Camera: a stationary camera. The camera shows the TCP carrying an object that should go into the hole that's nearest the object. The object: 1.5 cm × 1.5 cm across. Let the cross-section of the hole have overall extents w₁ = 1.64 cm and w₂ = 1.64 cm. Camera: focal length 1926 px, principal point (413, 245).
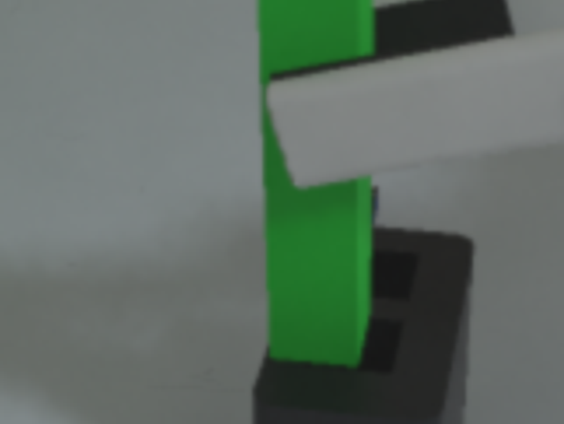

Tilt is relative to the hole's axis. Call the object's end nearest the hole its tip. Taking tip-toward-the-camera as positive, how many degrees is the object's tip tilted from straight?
-7 degrees
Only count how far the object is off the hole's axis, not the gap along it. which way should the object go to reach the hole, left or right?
right
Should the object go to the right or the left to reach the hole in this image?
The right
